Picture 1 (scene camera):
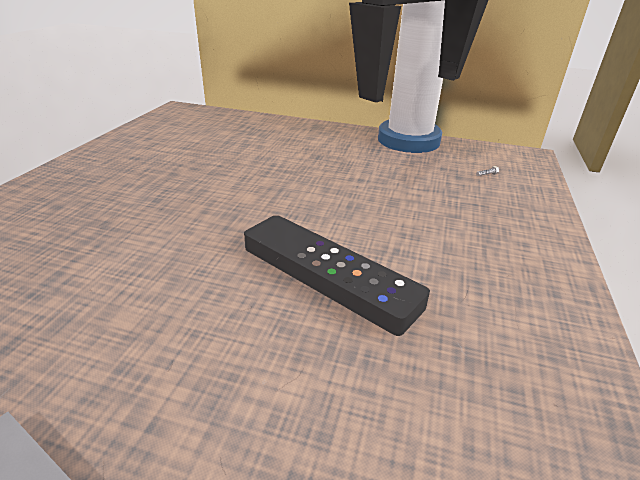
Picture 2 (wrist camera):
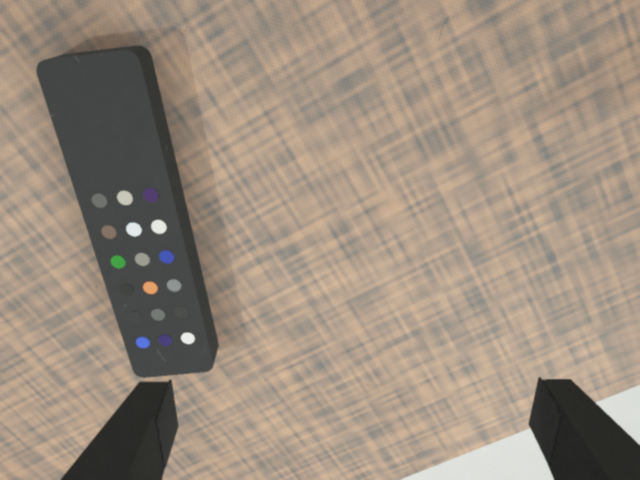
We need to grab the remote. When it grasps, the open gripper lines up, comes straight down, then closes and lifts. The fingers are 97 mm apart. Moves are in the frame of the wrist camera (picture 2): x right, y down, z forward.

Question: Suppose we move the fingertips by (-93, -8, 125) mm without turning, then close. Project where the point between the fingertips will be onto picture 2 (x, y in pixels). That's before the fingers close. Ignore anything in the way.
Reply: (151, 311)

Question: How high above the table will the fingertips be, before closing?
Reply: 21 mm

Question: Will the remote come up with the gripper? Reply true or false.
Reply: false
